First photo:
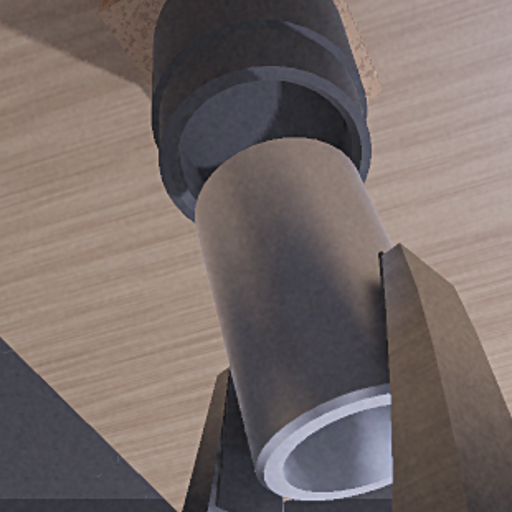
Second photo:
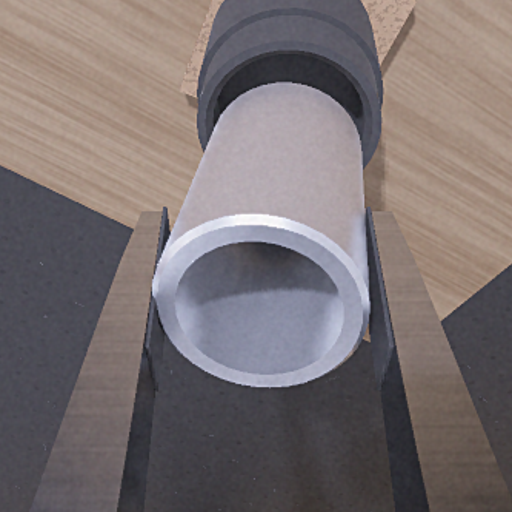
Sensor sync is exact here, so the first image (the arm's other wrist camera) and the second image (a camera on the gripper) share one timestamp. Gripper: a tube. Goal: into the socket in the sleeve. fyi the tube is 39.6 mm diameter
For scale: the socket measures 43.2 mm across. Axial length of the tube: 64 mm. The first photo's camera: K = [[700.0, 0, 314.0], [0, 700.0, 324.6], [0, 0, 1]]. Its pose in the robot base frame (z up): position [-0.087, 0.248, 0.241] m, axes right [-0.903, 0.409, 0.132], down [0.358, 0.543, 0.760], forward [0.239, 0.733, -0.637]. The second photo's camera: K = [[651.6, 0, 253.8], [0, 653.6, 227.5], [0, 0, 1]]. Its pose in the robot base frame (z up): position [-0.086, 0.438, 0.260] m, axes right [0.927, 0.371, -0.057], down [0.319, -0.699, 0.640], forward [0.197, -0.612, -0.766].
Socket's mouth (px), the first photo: (267, 164)
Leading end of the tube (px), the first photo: (279, 208)
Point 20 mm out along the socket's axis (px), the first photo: (275, 218)
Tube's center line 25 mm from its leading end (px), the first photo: (307, 288)
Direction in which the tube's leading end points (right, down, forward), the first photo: [-0.27, -0.77, 0.58]
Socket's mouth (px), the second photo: (288, 128)
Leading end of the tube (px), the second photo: (285, 155)
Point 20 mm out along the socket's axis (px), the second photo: (287, 169)
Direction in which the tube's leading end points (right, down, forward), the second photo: [0.12, -0.53, 0.84]
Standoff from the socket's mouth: 16.0 mm
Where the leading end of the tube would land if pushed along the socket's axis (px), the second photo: (286, 123)
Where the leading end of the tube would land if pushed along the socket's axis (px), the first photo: (273, 166)
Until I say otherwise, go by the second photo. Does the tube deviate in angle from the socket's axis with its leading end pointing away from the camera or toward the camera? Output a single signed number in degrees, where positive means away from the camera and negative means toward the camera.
8
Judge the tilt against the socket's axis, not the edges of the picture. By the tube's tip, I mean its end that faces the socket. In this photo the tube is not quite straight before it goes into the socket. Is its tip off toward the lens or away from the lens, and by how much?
Away from the lens, 8°
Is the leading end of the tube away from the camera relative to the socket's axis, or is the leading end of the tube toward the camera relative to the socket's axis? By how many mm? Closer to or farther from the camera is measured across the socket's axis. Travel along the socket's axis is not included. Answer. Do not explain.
1.5 mm toward
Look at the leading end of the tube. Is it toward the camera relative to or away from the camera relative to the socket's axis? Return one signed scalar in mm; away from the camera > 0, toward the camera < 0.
-1.5
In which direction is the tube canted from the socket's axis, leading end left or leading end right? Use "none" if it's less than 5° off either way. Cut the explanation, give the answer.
none
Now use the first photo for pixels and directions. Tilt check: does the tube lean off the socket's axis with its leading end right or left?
Left
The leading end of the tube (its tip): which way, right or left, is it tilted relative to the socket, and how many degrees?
Left, 8°
